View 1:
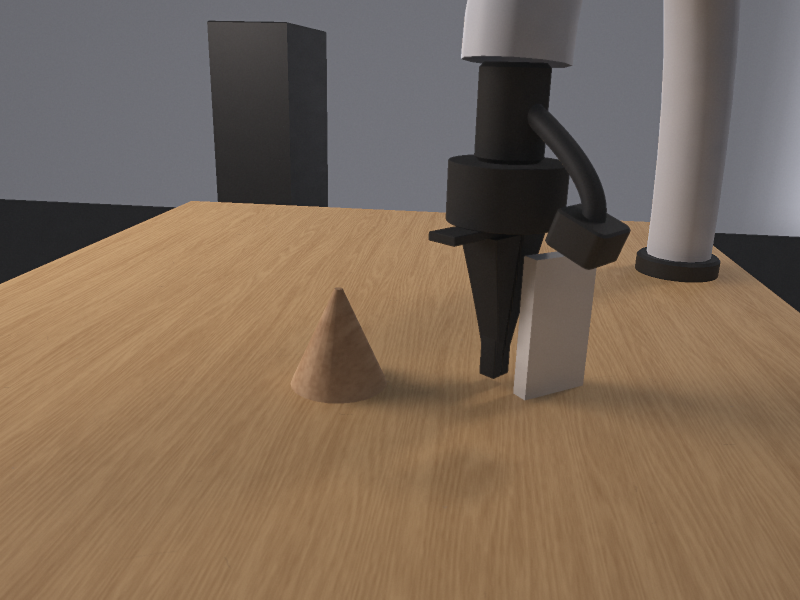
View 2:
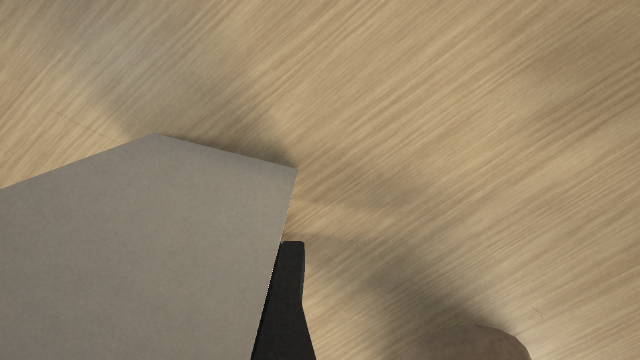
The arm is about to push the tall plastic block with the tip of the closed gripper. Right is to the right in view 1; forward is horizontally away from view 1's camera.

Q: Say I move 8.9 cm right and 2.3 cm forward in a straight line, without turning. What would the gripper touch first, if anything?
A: The tall plastic block
